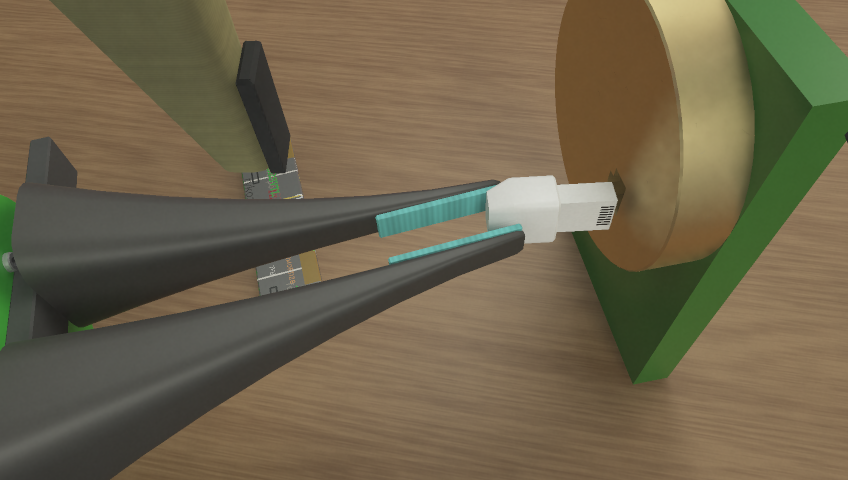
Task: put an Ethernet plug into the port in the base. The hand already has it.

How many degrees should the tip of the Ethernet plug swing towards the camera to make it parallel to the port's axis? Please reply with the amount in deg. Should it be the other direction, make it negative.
-5
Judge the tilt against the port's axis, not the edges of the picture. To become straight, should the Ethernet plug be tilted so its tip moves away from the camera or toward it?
It should be tilted so its tip moves away from the camera.
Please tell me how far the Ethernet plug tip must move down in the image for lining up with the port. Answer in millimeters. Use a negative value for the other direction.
-3.2
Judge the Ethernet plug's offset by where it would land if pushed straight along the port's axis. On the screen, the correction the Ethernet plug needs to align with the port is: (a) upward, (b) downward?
(a) upward
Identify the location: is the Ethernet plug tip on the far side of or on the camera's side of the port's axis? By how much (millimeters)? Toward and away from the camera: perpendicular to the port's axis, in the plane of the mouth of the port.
2.2 mm to the camera's side
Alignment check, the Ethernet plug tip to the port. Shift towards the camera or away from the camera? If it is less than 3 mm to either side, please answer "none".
none
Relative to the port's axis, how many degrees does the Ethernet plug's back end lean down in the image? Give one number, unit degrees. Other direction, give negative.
-7
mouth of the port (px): [616, 192]
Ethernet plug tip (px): [610, 205]
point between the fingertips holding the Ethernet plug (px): [511, 214]
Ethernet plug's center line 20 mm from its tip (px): [535, 210]
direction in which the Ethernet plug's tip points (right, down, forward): [1.00, -0.06, -0.02]
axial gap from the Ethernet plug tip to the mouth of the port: 2.9 mm
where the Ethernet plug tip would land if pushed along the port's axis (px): [621, 204]
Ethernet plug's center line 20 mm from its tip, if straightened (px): [538, 219]
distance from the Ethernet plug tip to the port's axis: 3.9 mm
